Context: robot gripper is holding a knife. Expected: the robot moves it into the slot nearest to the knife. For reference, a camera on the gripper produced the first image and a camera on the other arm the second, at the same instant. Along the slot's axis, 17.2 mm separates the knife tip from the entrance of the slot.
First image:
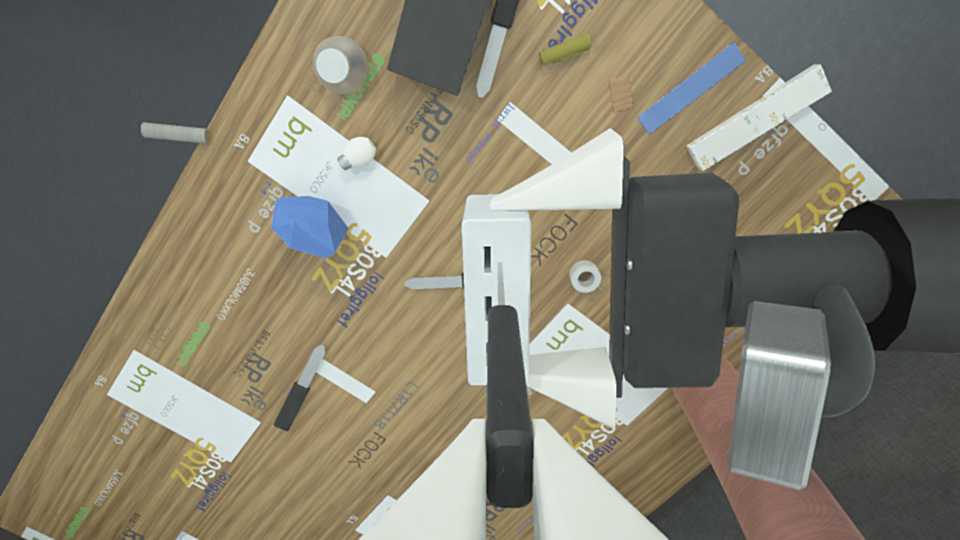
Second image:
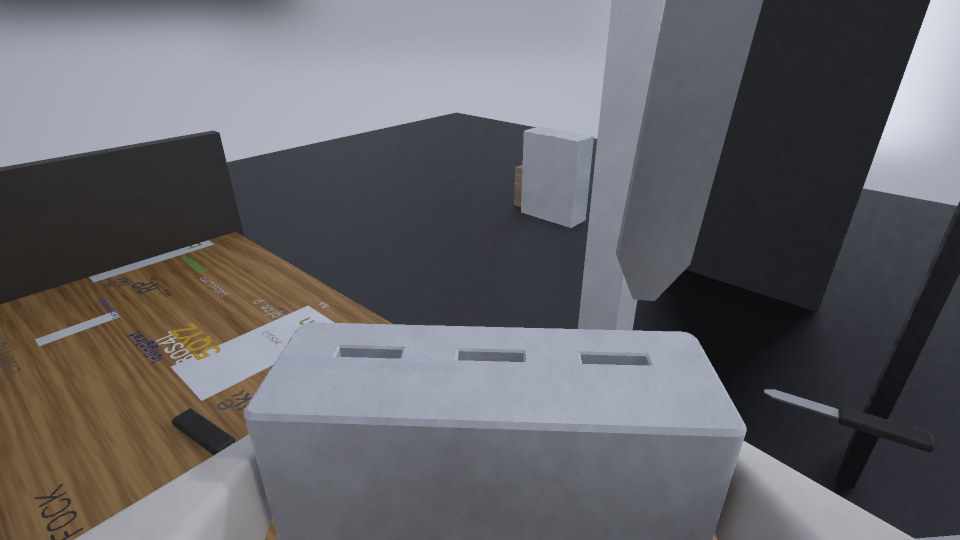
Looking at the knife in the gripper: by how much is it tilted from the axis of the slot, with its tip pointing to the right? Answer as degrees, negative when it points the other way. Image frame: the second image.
-3

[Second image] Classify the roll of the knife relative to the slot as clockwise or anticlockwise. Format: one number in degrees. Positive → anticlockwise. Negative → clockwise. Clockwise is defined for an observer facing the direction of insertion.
0

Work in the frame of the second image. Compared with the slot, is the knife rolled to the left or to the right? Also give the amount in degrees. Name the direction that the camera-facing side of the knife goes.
0 deg

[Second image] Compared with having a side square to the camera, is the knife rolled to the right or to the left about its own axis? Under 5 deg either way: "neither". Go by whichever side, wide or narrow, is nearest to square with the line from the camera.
right

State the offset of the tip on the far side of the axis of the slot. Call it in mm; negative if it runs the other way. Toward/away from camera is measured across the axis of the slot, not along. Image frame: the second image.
-4.6

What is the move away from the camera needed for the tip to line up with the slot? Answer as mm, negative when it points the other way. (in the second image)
4.6
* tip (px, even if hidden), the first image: (499, 270)
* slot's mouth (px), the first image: (487, 260)
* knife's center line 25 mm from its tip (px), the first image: (500, 291)
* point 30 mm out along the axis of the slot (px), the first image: (486, 286)
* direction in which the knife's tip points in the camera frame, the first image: [0.02, -0.32, 0.95]
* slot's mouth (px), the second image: (614, 358)
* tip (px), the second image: (643, 298)
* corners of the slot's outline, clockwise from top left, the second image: (580, 352), (646, 354), (650, 364), (582, 362)
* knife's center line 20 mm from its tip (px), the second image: (668, 191)
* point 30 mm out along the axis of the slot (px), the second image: (634, 220)
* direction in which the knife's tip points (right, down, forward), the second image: [-0.06, 0.88, 0.47]
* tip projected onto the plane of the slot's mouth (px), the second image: (630, 375)
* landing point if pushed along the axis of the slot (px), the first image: (499, 255)
